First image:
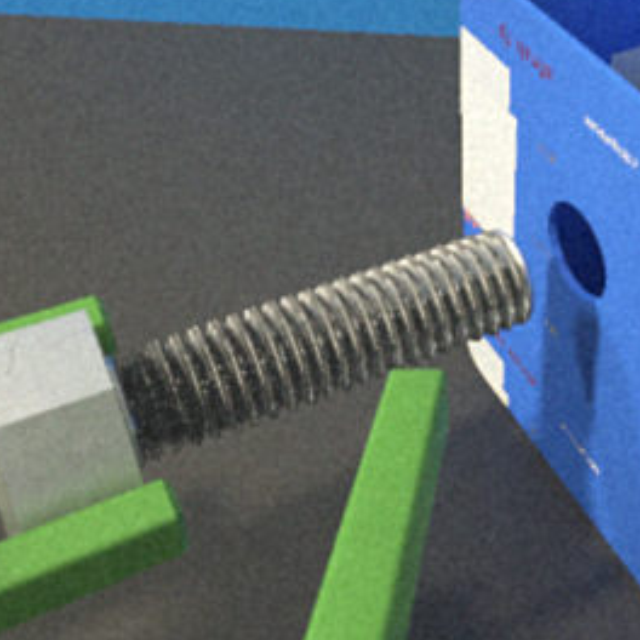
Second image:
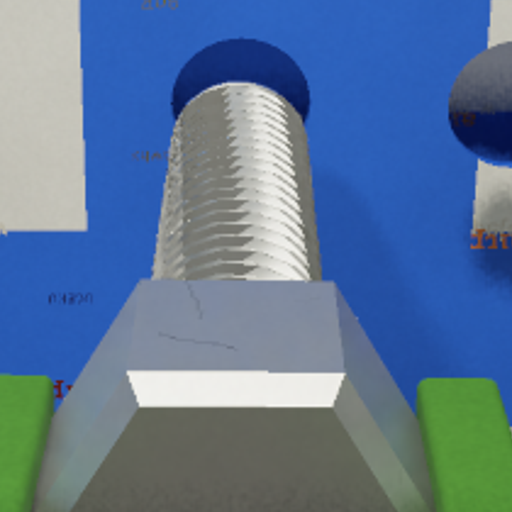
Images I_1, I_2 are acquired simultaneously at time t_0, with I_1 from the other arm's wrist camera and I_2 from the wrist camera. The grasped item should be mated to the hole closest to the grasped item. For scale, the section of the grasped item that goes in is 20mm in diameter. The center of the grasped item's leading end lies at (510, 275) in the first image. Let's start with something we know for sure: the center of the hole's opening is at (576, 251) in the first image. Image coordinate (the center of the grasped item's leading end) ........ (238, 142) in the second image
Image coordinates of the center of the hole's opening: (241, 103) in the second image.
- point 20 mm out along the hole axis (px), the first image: (488, 286)
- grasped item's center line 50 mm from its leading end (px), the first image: (253, 366)
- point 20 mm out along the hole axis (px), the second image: (243, 158)
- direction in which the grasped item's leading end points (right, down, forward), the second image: [-0.02, -0.36, 0.93]
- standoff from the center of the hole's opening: 14.8 mm
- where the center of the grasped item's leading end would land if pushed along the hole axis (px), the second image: (237, 103)
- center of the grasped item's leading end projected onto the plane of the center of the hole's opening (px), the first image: (574, 249)

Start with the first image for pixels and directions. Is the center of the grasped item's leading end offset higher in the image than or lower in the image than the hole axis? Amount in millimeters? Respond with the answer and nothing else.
higher, 0.4 mm

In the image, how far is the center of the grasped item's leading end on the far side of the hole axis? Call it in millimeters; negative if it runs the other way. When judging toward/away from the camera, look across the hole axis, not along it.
0.3

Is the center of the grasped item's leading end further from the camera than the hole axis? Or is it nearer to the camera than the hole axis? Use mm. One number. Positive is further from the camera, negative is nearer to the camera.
0.3

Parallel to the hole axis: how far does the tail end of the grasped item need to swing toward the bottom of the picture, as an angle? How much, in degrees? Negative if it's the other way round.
2

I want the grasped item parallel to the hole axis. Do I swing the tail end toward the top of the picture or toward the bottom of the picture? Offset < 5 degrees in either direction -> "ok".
ok

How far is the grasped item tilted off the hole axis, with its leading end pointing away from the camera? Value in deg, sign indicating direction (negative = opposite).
1
